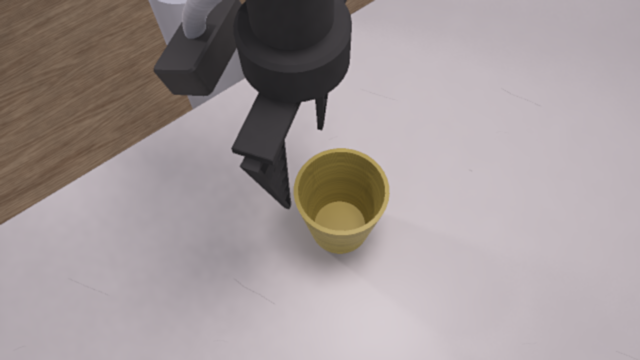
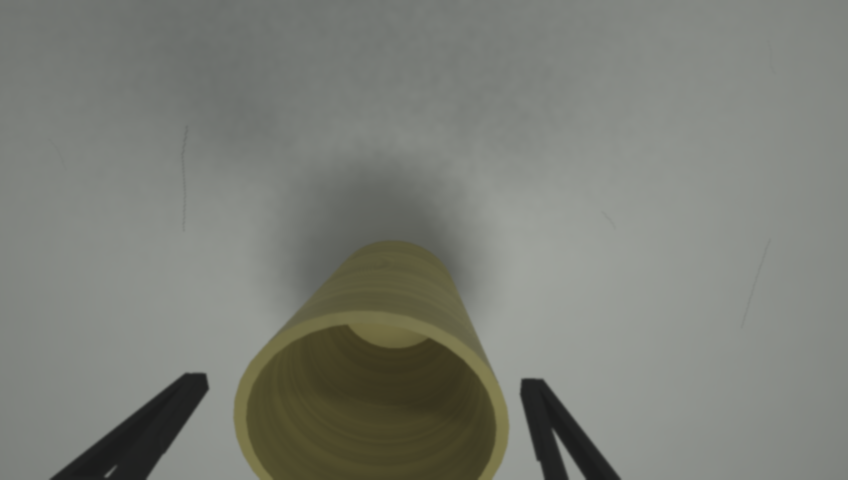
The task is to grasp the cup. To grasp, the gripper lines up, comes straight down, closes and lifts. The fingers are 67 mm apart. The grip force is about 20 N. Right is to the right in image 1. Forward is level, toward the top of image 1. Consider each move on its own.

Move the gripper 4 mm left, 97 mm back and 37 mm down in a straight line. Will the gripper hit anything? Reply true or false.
true

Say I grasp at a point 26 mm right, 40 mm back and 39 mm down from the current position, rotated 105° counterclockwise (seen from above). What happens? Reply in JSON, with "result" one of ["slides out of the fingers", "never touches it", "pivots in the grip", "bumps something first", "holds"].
{"result": "slides out of the fingers"}

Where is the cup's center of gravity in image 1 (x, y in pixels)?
(340, 210)
